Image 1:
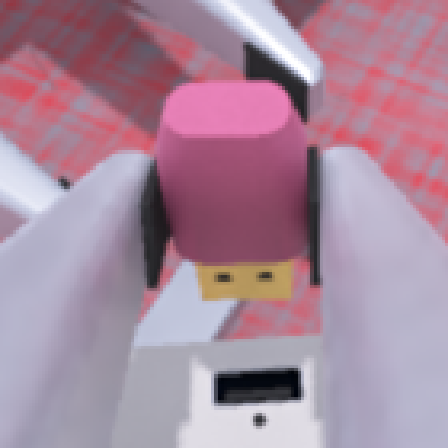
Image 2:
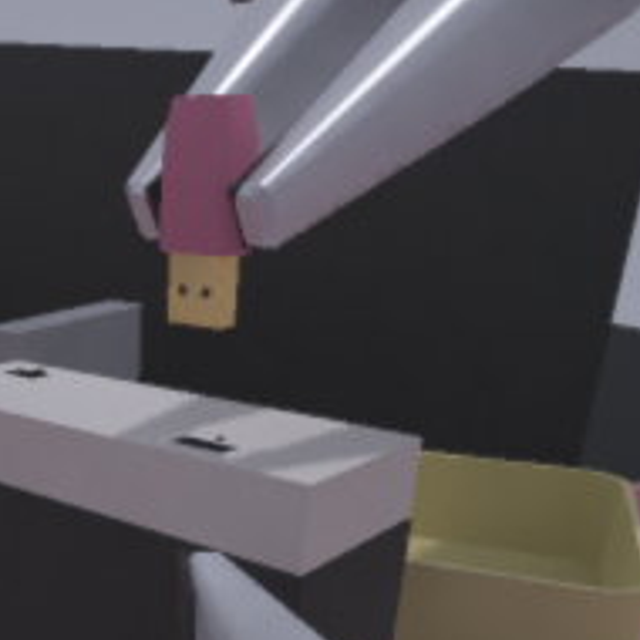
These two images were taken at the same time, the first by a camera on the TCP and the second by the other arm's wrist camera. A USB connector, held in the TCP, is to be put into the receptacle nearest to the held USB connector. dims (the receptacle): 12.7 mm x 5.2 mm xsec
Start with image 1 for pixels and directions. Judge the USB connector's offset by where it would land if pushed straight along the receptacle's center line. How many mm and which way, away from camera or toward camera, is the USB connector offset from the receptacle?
3.1 mm away from the camera.

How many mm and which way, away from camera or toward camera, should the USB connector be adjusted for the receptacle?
3.1 mm toward the camera.
